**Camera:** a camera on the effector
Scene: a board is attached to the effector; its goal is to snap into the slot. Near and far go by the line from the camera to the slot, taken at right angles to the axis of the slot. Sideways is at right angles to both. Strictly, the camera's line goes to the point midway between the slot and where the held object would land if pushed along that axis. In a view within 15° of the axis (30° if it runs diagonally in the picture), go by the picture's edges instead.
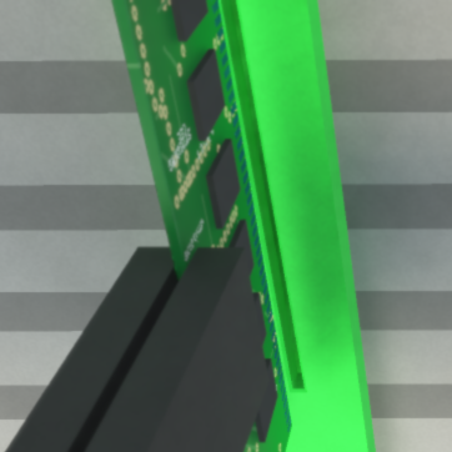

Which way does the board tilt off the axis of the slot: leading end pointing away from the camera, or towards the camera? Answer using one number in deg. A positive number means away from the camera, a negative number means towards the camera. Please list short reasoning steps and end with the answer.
Leading end at (249, 207)
10 mm back along its center line: (237, 236)
If it were straight, that would be at (235, 236)
The difference has a component of 1.2 px towards the camera
At about 5.1 px/mm, that's 1.2 / 5.1 = 0.2 mm
Its back end leans asin(0.2 / 10) = 1° that way, so its leading end points away from the camera
Final answer: +1

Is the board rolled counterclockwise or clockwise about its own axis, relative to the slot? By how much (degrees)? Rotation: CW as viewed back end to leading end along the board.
clockwise, 1°

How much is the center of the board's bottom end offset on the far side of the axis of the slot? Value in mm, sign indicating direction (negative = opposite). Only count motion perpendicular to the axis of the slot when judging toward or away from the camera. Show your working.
Leading end at (249, 207), slot at (258, 172)
Gap along the axis ≈ 8.4 mm
Pushed straight in, it lands at (261, 185)
Its miss has a component of 9.7 px away from the camera
Scale that way ≈ 4.85 px/mm
Offset = 9.7 / 4.85 = 2.0 mm
Final answer: +2.0
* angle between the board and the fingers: 2°
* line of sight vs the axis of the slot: 30°
